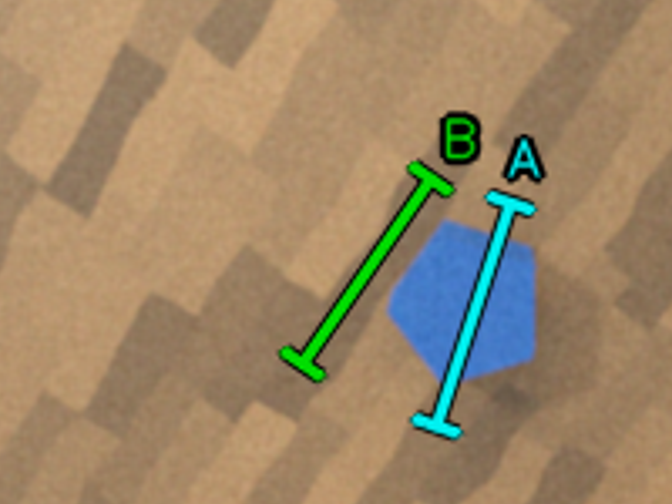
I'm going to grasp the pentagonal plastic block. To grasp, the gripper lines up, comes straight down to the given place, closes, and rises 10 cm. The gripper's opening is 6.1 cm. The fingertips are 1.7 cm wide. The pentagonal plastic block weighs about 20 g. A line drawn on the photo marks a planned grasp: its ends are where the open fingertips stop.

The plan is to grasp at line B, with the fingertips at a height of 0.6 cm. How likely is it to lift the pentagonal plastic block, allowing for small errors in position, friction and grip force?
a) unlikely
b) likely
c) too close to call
a
